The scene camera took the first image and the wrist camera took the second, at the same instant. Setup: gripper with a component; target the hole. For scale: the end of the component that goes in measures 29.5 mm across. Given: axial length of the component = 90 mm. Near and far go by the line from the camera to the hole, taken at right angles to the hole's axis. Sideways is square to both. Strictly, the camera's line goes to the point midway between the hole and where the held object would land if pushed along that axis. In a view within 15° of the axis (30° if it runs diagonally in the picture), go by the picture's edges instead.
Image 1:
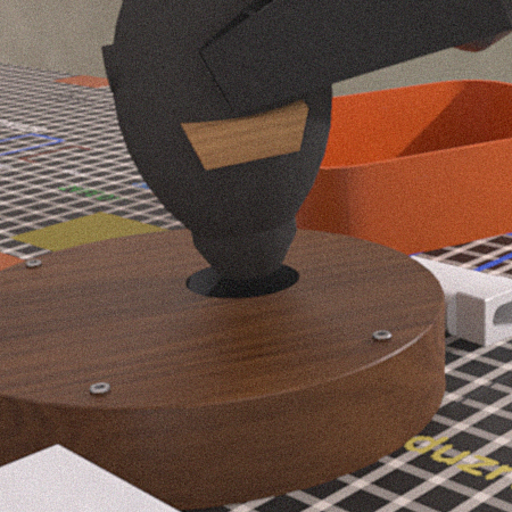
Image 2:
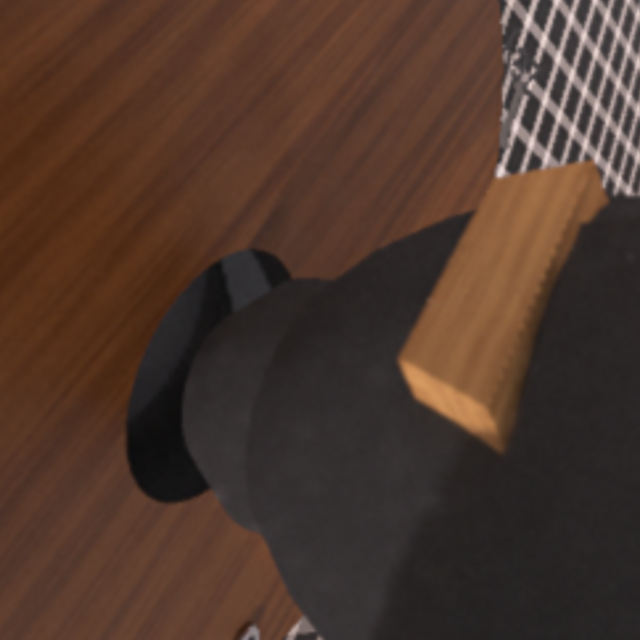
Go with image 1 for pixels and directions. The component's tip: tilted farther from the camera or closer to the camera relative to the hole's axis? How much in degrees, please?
10° farther

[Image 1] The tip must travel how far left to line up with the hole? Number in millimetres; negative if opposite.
2

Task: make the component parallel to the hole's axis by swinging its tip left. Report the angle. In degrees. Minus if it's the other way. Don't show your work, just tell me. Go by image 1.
4

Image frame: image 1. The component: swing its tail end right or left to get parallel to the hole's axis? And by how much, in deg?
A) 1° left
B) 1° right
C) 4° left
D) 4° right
D
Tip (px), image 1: (248, 262)
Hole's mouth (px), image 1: (242, 279)
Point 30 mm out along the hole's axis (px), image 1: (235, 177)
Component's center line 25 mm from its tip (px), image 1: (237, 183)
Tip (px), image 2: (236, 389)
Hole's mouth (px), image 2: (220, 371)
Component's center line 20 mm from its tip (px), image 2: (359, 412)
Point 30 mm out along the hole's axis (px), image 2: (401, 452)
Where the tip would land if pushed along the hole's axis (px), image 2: (208, 376)
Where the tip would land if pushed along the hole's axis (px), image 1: (250, 279)

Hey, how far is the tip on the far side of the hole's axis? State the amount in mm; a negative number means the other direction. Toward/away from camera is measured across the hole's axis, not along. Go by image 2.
-2

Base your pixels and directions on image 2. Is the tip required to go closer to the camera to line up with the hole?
No
